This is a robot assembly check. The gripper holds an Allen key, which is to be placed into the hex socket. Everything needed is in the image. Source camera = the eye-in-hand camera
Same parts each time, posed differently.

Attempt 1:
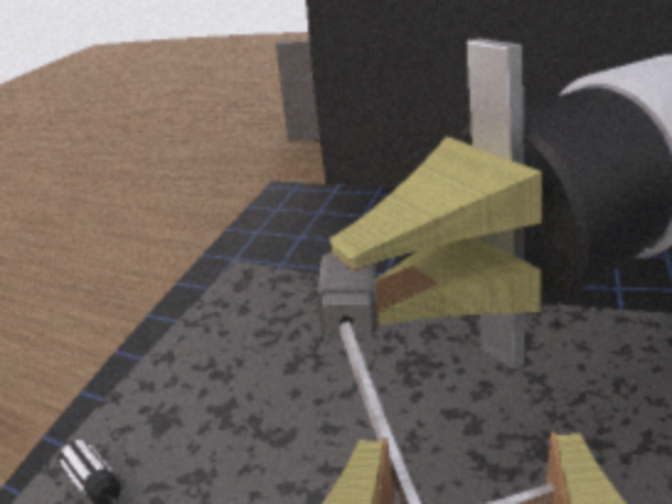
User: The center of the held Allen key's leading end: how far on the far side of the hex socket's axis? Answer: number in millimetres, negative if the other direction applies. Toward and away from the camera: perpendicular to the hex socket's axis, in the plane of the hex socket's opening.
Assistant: -6
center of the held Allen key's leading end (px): (346, 327)

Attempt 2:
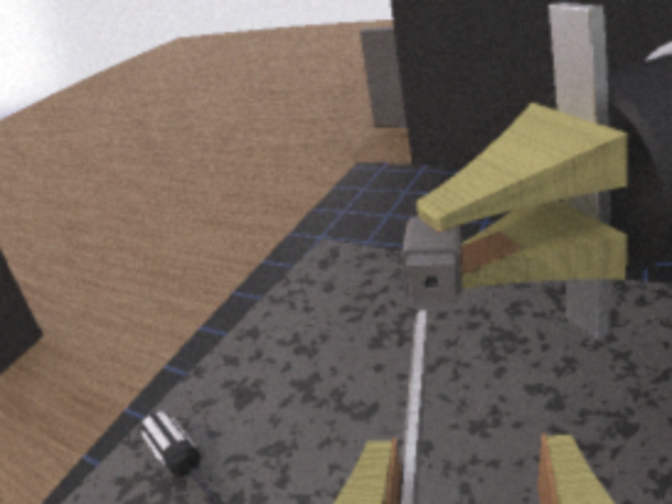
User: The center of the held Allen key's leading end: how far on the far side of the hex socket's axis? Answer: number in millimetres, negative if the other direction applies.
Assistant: 0
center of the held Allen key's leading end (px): (423, 315)

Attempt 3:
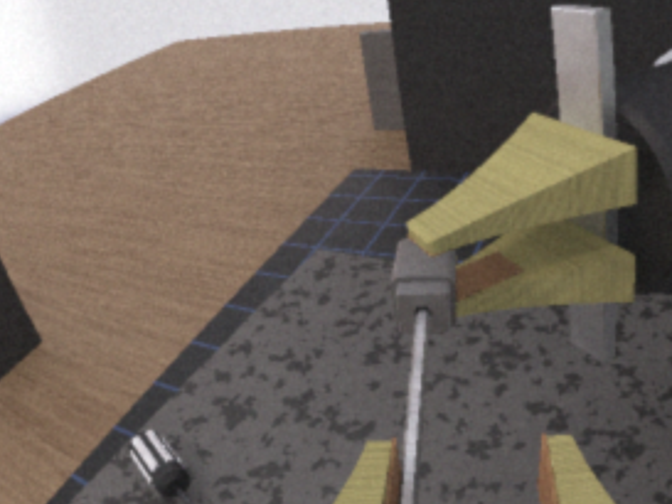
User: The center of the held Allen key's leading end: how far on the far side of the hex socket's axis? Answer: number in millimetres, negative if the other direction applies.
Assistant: 0
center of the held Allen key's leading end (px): (423, 315)

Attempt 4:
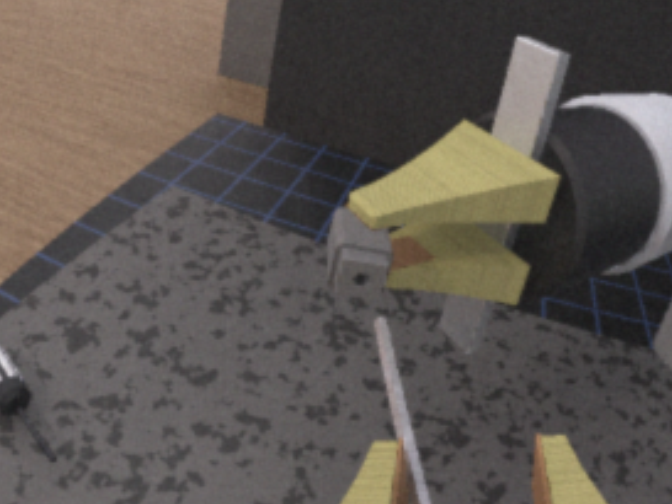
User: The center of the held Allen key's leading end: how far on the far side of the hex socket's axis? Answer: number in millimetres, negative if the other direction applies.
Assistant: +1
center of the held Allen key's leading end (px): (380, 322)

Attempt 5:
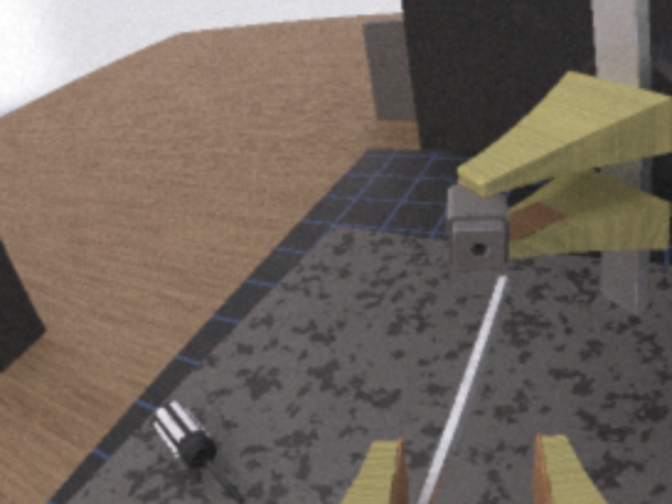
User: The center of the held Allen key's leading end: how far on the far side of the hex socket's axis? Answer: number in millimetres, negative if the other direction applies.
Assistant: 0
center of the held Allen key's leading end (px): (504, 281)

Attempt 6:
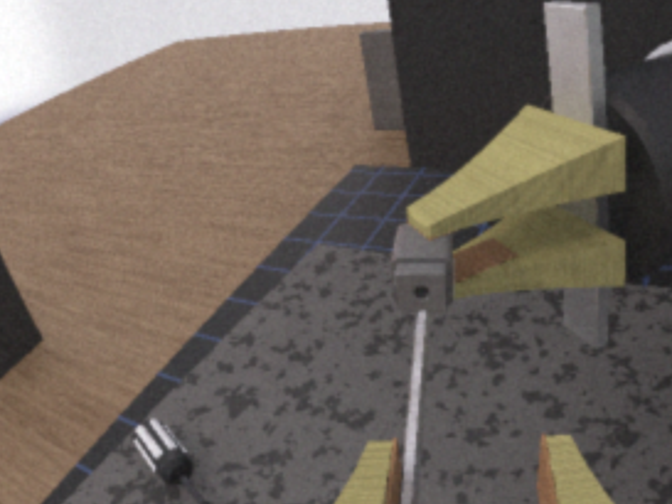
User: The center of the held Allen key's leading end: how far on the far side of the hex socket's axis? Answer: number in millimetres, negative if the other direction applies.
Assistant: 0
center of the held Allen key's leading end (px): (423, 315)

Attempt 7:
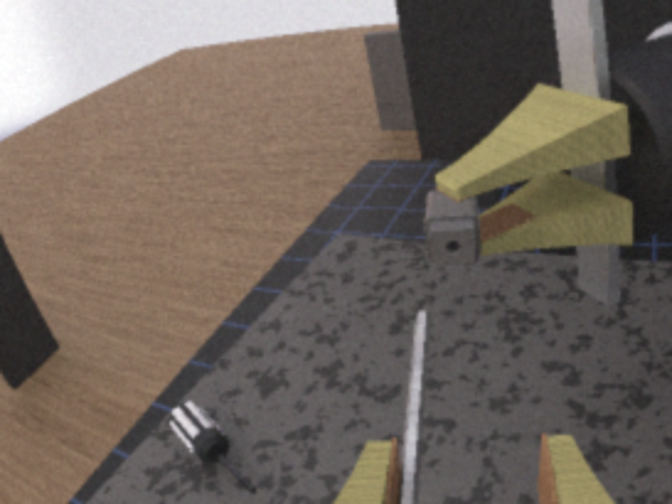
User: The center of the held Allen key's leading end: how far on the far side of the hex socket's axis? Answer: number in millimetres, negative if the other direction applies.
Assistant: +2
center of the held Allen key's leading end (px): (423, 315)

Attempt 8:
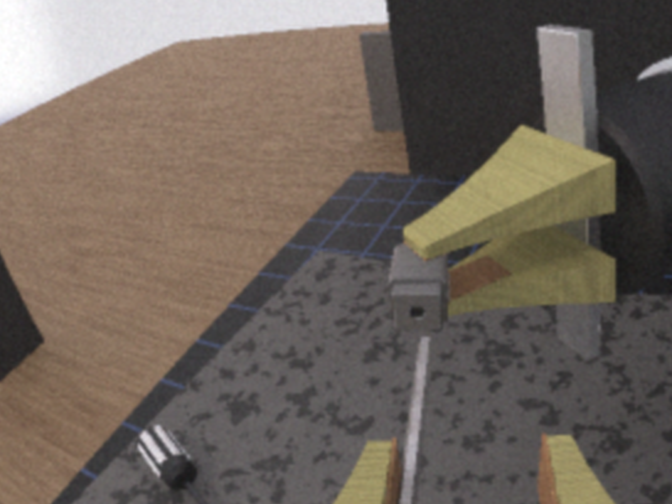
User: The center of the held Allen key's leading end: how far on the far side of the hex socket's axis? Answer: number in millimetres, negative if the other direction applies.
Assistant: 0
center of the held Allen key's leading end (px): (426, 341)
